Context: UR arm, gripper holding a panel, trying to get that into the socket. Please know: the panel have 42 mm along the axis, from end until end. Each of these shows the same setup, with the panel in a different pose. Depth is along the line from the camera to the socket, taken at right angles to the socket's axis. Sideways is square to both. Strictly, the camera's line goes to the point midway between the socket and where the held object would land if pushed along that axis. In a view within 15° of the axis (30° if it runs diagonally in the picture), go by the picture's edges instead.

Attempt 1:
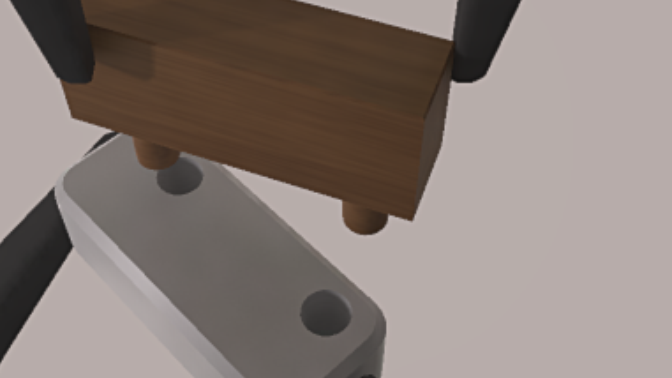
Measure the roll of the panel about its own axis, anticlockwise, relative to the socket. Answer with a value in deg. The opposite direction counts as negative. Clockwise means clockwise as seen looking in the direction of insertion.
26
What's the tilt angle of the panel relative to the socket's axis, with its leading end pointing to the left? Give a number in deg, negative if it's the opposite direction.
0
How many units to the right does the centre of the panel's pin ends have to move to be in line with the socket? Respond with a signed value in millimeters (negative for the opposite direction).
-3
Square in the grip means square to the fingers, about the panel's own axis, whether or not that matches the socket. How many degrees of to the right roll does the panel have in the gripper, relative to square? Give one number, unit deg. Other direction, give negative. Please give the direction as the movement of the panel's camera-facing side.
-21
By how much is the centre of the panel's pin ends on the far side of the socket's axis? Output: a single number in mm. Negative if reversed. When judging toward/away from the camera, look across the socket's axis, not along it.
7

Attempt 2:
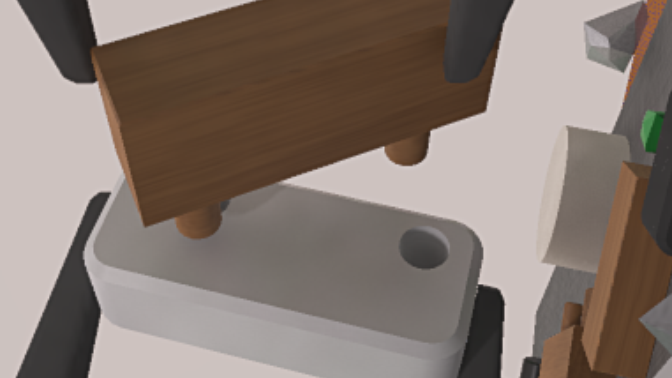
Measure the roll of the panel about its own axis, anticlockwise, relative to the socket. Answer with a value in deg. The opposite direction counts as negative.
38
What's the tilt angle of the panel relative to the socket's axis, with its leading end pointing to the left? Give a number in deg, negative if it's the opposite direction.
0
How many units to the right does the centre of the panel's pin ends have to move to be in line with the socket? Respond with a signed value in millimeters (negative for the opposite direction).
1
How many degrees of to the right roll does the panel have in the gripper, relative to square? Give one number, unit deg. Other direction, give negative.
23
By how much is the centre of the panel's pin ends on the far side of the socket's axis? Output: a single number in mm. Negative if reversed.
7

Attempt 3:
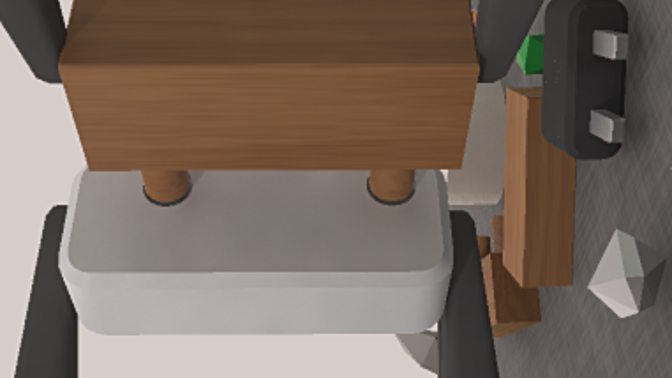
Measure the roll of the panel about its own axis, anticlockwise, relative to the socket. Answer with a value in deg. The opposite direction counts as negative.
0
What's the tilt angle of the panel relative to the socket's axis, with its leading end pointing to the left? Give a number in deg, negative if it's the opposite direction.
0
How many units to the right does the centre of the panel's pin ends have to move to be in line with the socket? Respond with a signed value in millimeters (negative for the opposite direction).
0
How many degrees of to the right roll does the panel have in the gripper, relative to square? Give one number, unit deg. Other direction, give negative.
0
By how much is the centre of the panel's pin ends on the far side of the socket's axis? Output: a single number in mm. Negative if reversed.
0

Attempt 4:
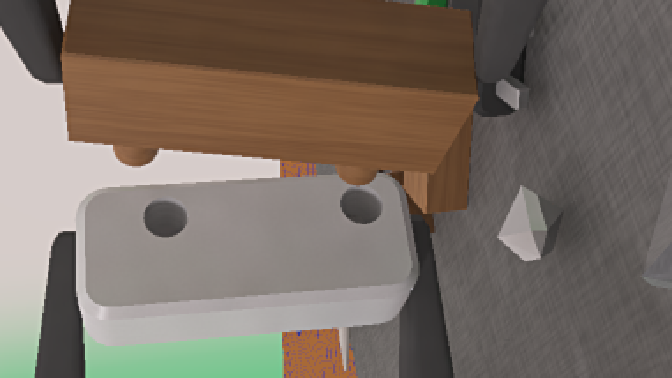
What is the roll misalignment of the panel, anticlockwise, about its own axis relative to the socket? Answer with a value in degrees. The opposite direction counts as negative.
-8
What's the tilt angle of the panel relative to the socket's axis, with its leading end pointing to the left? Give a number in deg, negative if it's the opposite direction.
3
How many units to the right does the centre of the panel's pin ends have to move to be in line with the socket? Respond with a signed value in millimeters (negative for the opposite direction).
5
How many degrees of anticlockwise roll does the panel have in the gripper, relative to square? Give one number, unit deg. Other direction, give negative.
-1
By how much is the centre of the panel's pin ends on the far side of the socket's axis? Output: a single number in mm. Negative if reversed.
-1

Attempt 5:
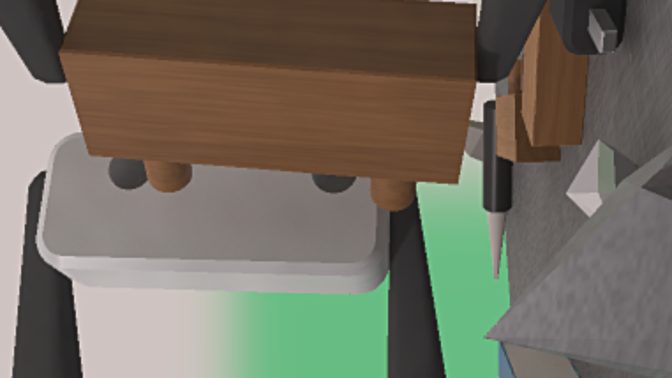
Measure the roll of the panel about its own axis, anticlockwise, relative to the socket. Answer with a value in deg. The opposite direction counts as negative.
-2
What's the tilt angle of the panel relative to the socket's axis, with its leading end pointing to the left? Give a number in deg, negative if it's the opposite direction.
13
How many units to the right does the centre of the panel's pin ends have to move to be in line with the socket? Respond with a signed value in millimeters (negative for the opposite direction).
-7
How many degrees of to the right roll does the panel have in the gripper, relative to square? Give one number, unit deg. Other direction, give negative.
-6
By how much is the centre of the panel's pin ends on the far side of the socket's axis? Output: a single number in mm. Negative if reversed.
-12
